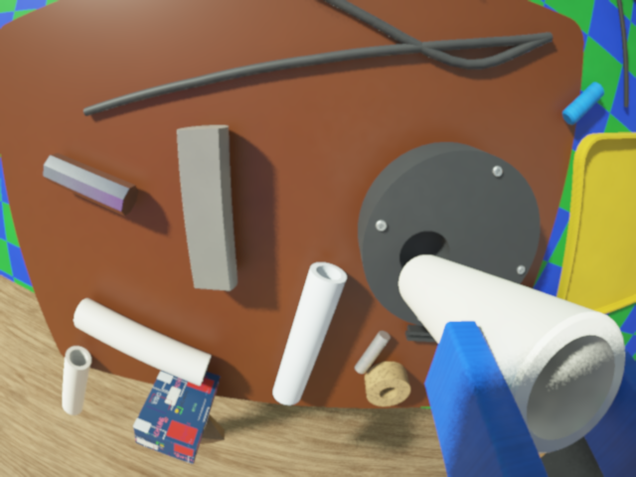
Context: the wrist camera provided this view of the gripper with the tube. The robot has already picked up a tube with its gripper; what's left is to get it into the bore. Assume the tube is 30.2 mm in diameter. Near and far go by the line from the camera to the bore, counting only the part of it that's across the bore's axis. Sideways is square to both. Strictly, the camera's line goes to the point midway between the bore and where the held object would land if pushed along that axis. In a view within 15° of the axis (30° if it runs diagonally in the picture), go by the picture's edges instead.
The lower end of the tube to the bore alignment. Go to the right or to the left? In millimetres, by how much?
Right, 6.8 mm
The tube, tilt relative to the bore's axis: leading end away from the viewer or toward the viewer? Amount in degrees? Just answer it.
Away, 21°
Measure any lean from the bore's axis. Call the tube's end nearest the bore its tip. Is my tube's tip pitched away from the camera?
Yes.
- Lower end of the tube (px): (426, 282)
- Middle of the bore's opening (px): (425, 255)
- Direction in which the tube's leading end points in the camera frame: [0.09, -0.03, 1.00]
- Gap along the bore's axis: 25.1 mm
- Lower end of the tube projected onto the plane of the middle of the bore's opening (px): (415, 261)
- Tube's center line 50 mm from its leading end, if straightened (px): (454, 343)
